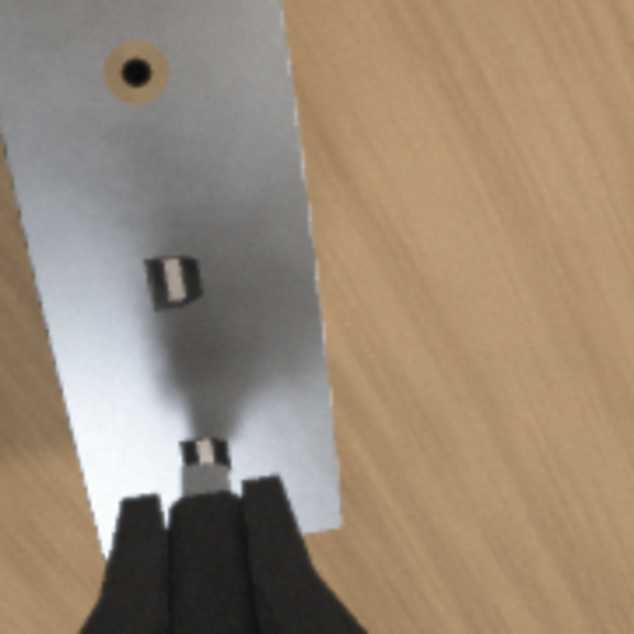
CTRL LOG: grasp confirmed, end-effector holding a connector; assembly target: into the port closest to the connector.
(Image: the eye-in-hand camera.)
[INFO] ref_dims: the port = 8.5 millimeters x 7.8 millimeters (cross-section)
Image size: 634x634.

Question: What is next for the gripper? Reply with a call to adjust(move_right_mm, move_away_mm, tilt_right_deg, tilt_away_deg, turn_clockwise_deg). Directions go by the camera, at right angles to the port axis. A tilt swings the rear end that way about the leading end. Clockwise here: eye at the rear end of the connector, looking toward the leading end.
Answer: adjust(0.2, 0.2, 0, 0, 0)
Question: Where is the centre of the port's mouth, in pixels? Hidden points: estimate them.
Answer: [206, 459]
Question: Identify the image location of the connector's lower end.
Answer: [207, 483]
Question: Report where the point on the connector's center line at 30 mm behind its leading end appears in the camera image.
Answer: [215, 611]
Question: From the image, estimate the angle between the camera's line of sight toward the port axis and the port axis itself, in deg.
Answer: 33 degrees
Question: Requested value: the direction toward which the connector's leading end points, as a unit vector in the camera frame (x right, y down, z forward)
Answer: [0.00, -0.37, 0.93]
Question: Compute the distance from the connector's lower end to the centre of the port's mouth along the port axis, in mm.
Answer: 7 mm
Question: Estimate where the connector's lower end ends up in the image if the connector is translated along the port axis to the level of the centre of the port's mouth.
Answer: [205, 458]
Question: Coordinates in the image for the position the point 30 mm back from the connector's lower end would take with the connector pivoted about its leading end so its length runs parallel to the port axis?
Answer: [216, 612]
